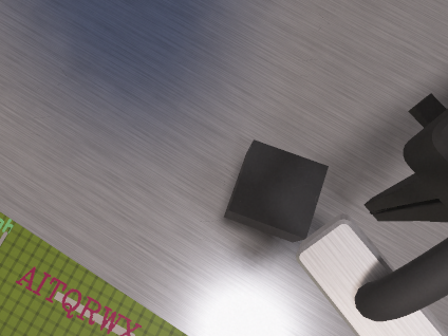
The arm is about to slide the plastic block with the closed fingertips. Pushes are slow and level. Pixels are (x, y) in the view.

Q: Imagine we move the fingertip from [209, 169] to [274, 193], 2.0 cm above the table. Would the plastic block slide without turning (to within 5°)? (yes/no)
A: yes
